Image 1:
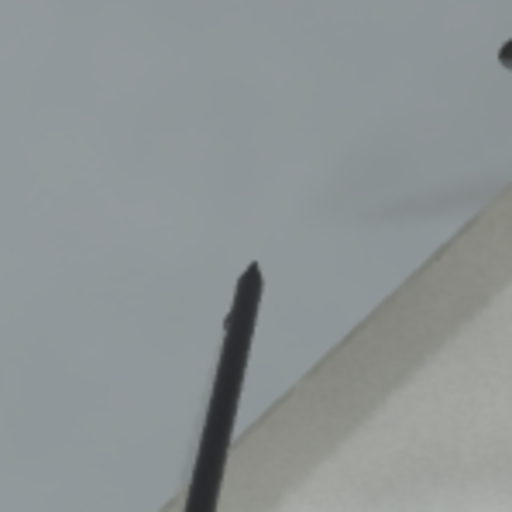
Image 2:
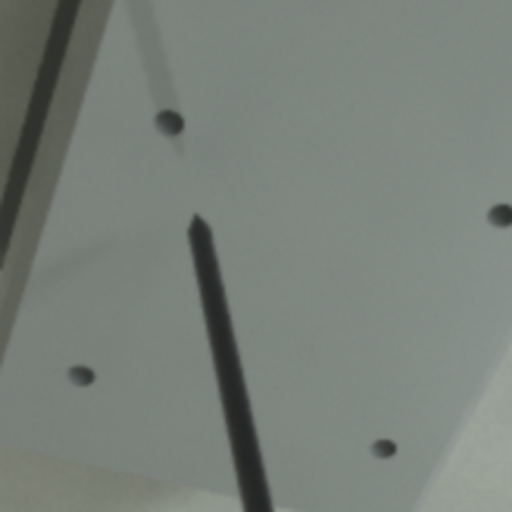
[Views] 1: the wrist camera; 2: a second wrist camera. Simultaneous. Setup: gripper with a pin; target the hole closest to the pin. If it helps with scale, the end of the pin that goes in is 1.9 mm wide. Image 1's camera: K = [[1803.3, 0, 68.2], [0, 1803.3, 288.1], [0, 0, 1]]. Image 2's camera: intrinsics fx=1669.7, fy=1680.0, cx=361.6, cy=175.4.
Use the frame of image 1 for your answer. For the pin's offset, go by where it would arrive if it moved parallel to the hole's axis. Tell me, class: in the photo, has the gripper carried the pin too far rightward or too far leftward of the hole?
It has carried it too far rightward.
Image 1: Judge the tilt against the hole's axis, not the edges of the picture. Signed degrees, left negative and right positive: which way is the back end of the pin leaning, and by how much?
-12°
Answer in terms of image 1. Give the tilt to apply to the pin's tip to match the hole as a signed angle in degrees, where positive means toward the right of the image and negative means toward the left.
-12°
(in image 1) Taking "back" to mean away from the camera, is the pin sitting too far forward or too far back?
too far forward
